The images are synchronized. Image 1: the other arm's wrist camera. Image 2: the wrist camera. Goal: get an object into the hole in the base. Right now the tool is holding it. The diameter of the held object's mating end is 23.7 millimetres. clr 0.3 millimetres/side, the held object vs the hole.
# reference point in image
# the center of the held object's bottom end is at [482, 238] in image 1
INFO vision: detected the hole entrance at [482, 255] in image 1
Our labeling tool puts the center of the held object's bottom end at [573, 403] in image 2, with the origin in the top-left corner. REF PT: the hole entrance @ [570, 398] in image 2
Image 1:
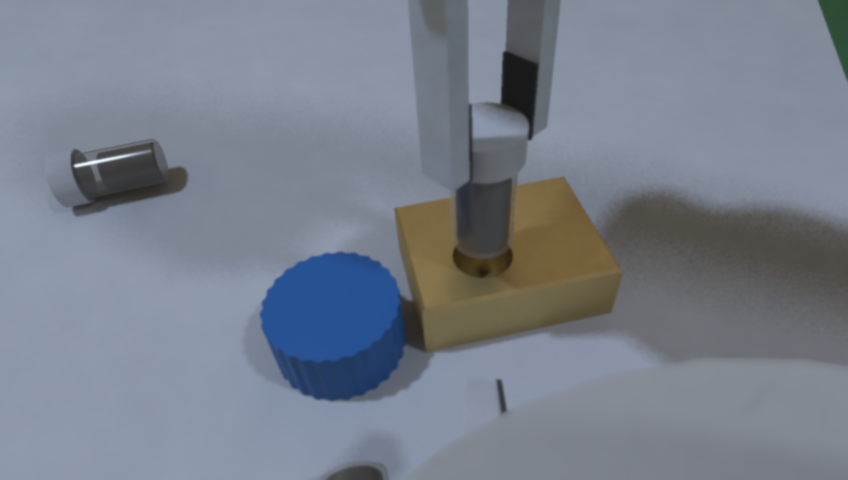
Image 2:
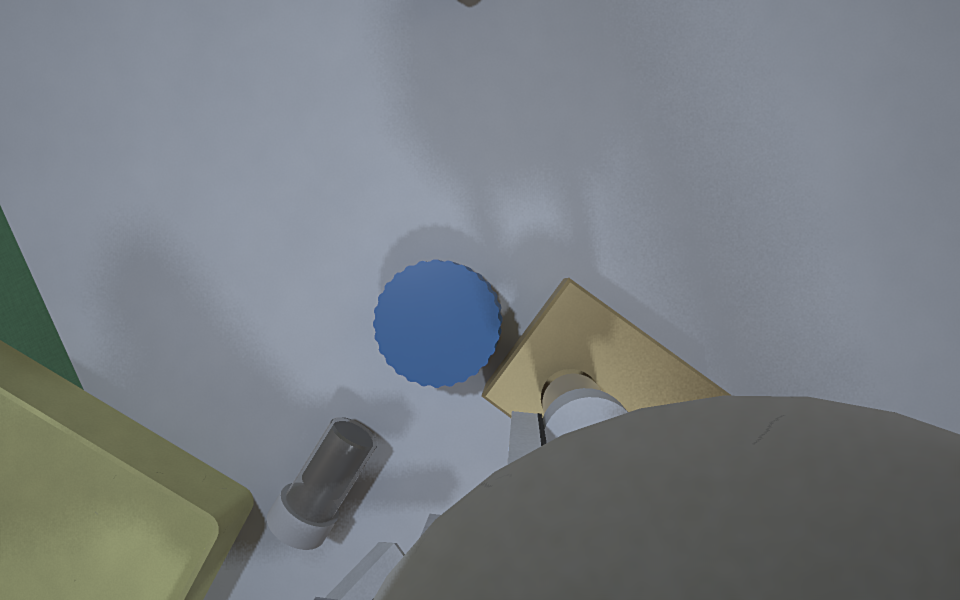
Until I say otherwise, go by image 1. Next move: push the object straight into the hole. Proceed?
Yes. It's lined up and straight, so guide it straight in.
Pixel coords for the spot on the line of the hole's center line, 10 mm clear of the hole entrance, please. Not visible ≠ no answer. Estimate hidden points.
[483, 237]
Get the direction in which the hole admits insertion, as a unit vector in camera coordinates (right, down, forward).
[0.06, 0.69, 0.72]
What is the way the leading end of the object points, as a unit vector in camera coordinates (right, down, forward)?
[0.06, 0.69, 0.72]
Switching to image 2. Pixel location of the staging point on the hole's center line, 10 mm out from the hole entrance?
[573, 404]
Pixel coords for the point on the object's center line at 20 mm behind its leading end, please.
[579, 417]
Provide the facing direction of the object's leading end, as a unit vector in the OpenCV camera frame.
[0.08, -0.03, 1.00]
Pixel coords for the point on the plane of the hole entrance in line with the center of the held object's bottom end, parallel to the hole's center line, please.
[570, 398]
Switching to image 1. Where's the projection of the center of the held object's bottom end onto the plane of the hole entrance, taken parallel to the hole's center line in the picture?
[482, 255]
